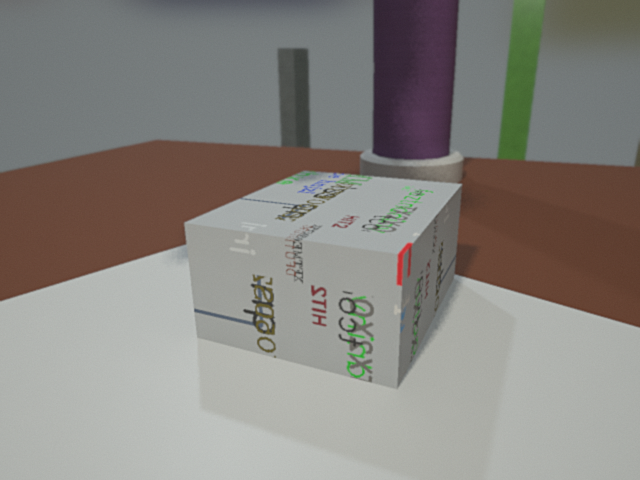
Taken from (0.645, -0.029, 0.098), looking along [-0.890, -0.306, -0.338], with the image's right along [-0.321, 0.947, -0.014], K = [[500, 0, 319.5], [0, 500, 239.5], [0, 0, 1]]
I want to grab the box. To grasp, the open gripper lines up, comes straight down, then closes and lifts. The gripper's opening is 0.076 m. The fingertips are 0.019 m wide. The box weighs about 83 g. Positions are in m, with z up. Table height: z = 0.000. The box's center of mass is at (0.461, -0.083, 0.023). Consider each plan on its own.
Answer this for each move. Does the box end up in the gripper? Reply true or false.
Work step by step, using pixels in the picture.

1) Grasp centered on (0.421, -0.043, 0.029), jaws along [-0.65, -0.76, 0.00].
Open fingertips: (397, 201) and (521, 244)
Their height above the table: 0.029 m
Way in: clear.
The fingers overlap it by 0.016 m from their tips.
They only catch its edge, so the first finger pushes it aside.
Answer: false

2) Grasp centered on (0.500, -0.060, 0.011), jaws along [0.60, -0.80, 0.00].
Open fingertips: (261, 357) and (471, 318)
Their height above the table: 0.011 m
Way in: clear.
The fingers overlap it by 0.035 m from their tips.
They meet a corner or a slope.
That's too steep for friction to hold.
Answer: false
